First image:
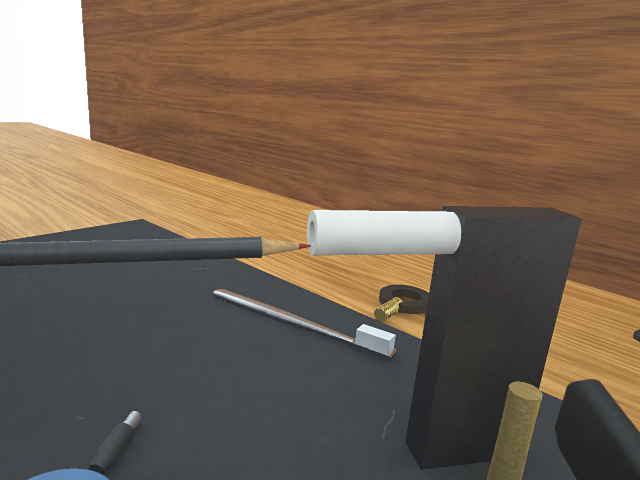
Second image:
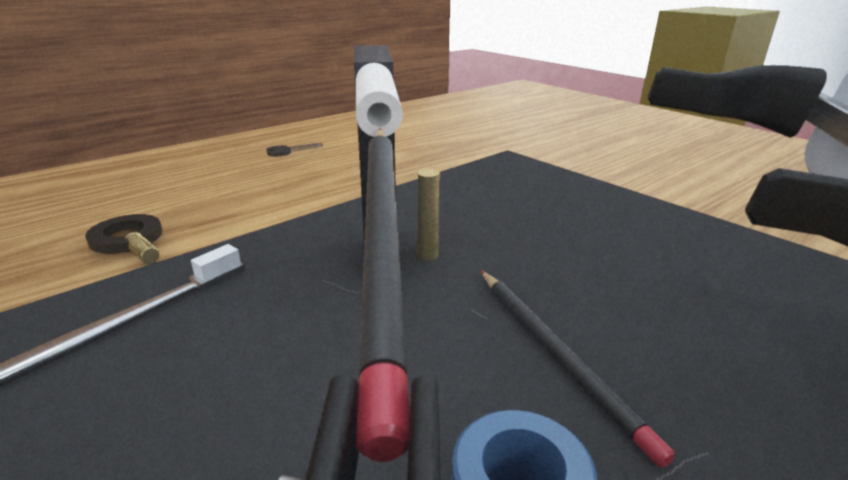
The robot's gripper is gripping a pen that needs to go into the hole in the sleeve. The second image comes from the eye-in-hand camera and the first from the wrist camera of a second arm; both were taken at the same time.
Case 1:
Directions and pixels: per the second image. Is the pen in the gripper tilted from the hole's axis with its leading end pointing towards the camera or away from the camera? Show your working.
Leading end at (380, 128)
50 mm back along its center line: (380, 192)
If it were straight, that would be at (388, 185)
The difference has a component of 6.0 px away from the camera
At about 3.64 px/mm, that's 6.0 / 3.64 = 1.6 mm
Its rear end leans asin(1.6 / 50) = 2° that way, so its leading end points towards the camera
Answer: towards

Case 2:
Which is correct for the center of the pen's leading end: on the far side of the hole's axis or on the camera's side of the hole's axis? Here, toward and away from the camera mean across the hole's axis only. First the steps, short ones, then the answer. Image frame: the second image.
The second image: leading end at (380, 128), hole at (379, 114)
The first image: leading end at (310, 245), hole at (312, 232)
Let g be the gap along the axis, d the offset away from the second image's camera, and s the offset to the right in the second image
s ≈ -0.4 mm
In the second image it looks 4.6 mm out along the axis: 0.26 g + 0.97 d = 4.6
In the first image it looks 0.5 mm out along the axis: 0.97 g + 0.04 d - 0.23 s = 0.5
Solving: g = 0.2 mm, d = 4.7 mm
Answer: far side

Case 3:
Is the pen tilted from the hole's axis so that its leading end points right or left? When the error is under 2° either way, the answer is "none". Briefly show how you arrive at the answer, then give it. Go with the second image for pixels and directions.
Leading end at (380, 128)
50 mm back along its center line: (380, 192)
If it were straight, that would be at (388, 185)
The difference has a component of 8.6 px left
At about 3.94 px/mm, that's 8.6 / 3.94 = 2.2 mm
Its rear end leans asin(2.2 / 50) = 3° that way, so its leading end points right
Answer: right
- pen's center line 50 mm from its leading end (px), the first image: (160, 250)
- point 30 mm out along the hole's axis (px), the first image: (223, 232)
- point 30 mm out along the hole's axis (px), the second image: (383, 142)
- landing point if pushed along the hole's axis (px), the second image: (380, 128)
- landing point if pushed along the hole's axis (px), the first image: (311, 245)

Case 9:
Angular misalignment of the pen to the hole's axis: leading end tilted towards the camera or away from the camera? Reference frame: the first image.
towards

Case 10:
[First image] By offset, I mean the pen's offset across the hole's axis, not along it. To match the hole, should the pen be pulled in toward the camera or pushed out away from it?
Pulled in
